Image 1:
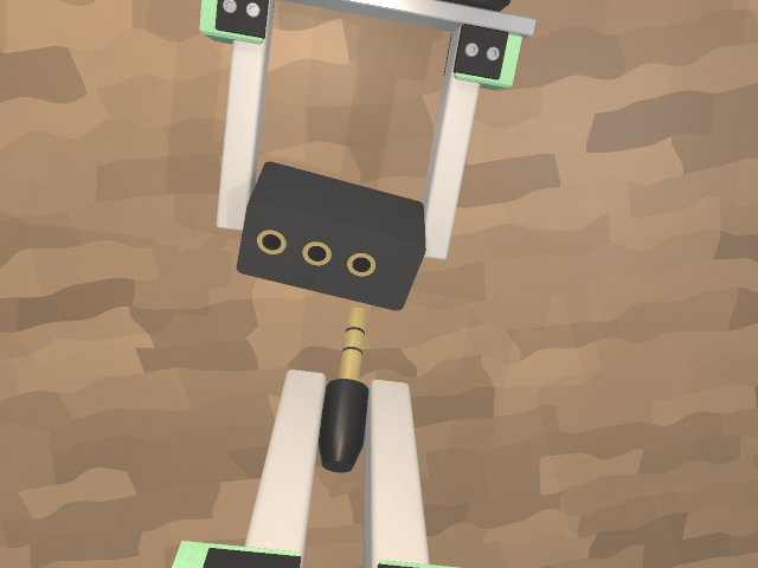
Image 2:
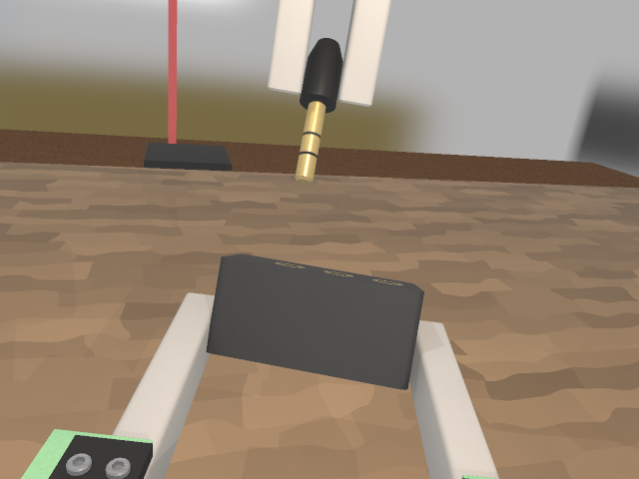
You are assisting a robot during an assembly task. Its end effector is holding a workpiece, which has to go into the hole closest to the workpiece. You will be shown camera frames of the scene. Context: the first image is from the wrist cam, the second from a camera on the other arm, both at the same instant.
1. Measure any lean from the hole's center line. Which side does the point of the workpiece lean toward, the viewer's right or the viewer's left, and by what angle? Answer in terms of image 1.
The viewer's right, 2°

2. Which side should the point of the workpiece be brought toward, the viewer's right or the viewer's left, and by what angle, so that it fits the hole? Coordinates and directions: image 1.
The viewer's left, 2°

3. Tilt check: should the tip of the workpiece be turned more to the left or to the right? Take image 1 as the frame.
left

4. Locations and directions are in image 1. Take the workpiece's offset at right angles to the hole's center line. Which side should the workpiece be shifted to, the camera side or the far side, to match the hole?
The far side, 2.4 mm.

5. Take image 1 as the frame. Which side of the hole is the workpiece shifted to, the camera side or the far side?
The camera side, 2.4 mm.

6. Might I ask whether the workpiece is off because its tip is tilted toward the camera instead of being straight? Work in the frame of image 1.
Yes
